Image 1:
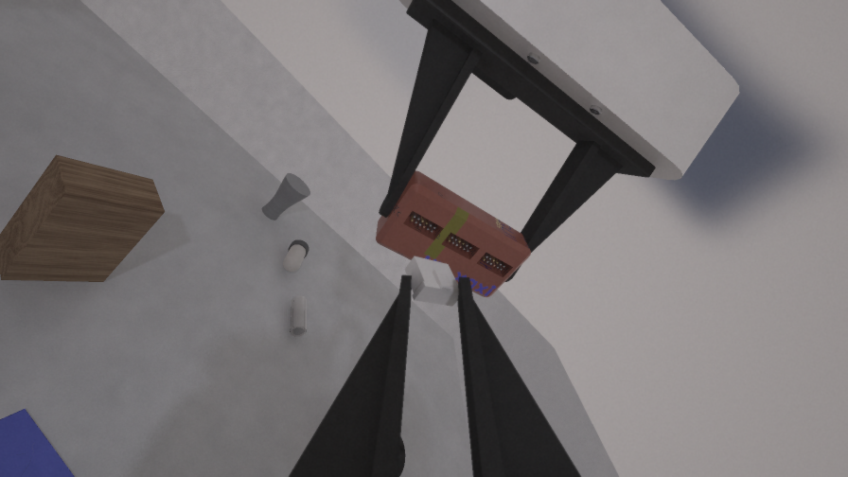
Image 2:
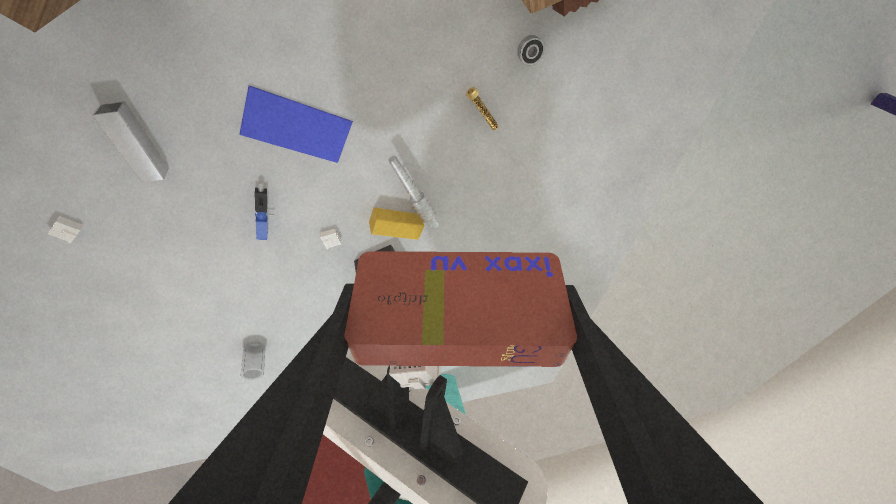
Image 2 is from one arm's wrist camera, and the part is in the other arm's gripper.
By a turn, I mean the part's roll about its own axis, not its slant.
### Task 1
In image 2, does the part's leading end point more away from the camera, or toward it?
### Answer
toward
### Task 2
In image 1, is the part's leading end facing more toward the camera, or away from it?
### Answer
away
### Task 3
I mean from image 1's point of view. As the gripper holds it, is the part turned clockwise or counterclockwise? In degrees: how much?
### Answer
clockwise, 32°
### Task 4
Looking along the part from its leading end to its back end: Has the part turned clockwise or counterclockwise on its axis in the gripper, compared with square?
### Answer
counterclockwise
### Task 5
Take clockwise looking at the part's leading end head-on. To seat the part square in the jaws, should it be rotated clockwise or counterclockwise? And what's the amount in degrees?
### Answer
clockwise, 32°
